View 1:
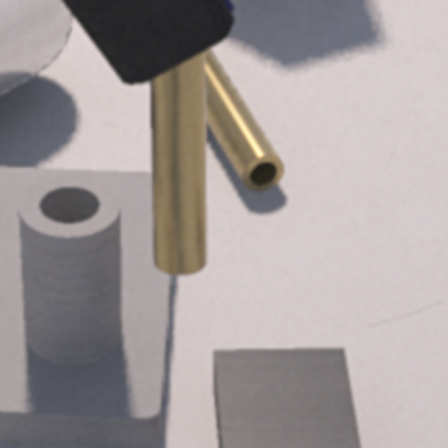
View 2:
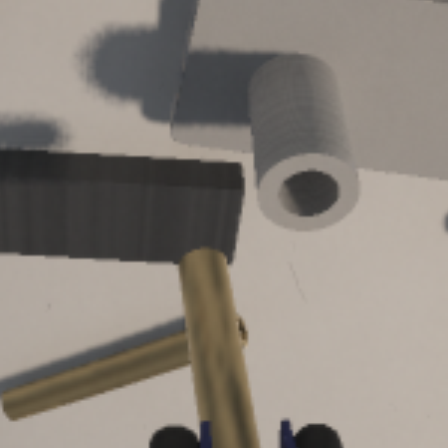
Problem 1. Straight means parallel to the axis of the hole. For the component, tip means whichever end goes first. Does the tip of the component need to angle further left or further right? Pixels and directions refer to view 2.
Further right
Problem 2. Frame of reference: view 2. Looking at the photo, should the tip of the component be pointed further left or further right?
It should be pointed further right.
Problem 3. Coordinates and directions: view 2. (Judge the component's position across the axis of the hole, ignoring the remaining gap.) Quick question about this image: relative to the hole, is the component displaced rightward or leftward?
It's displaced leftward.
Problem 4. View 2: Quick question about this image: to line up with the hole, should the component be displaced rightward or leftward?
It should be displaced rightward.
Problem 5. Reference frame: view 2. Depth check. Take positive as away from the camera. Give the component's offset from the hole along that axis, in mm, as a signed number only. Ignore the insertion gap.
+15.1
